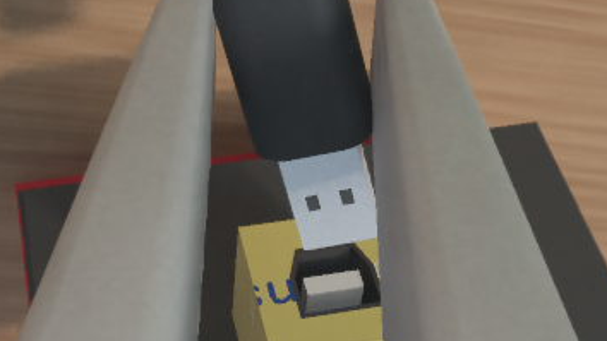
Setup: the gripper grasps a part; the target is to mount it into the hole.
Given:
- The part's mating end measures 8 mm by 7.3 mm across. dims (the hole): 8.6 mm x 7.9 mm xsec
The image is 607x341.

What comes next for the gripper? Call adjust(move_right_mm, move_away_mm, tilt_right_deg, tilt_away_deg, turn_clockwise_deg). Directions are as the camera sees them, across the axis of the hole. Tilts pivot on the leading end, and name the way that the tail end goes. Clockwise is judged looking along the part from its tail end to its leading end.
adjust(0.0, -0.2, 20, -16, -14)
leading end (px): (342, 225)
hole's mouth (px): (334, 277)
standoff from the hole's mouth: 9.2 mm
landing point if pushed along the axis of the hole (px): (334, 276)
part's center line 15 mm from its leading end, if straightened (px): (357, 130)
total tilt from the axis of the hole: 26°
